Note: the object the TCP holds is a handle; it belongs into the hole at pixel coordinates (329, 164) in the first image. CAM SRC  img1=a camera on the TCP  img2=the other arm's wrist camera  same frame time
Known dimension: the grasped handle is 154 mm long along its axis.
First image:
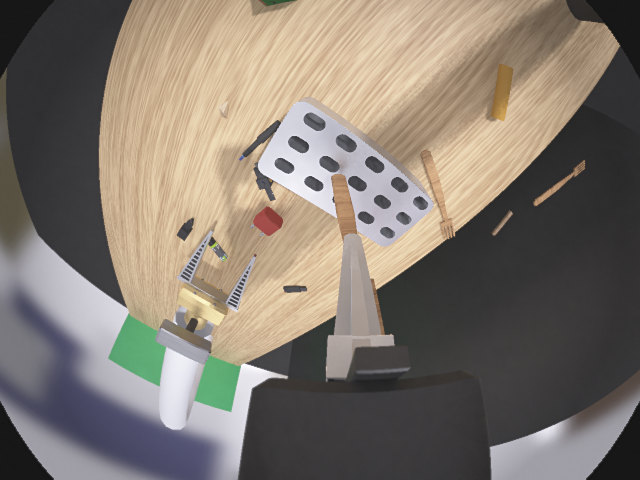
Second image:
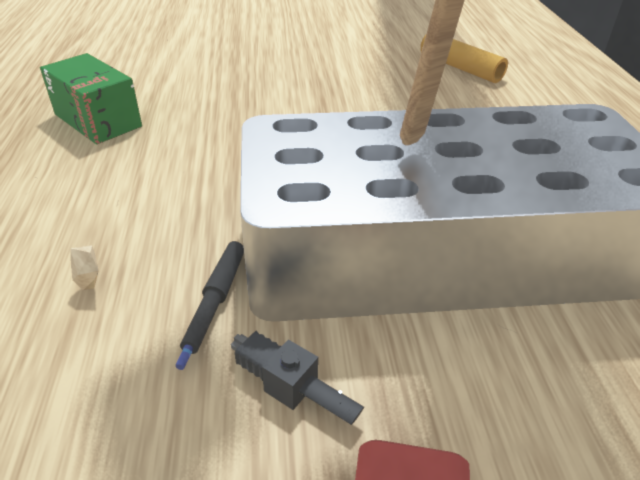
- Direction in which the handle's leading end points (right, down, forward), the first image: [-0.04, -0.72, 0.69]
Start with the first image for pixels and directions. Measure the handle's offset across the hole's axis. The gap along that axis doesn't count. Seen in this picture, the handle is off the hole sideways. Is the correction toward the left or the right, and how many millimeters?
Toward the left, 8.4 mm
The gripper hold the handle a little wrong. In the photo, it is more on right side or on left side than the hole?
Right side
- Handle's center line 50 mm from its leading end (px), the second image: (444, 20)
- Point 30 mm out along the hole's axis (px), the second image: (386, 86)
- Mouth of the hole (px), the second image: (379, 152)
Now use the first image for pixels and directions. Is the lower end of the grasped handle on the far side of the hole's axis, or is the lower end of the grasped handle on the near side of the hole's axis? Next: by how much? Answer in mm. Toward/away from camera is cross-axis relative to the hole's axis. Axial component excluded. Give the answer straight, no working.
Far side, 8.6 mm
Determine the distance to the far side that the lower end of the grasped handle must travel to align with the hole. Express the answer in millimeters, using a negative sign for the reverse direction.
-8.6
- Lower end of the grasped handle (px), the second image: (409, 142)
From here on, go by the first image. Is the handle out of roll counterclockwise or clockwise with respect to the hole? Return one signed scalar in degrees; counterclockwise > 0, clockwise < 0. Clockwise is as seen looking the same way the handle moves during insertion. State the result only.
37
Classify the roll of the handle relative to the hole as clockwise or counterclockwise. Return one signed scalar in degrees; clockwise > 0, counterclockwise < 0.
-37
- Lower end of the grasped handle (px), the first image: (337, 175)
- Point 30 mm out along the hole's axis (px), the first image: (328, 177)
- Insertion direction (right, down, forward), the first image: [0.07, -0.66, 0.74]
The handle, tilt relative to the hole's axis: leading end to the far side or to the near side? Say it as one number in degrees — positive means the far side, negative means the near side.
-4
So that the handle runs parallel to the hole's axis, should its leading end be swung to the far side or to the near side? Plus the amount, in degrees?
Far side, 4 degrees
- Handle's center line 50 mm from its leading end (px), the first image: (344, 207)
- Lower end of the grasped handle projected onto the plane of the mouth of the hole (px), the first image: (337, 172)
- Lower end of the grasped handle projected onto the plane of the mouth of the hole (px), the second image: (408, 154)
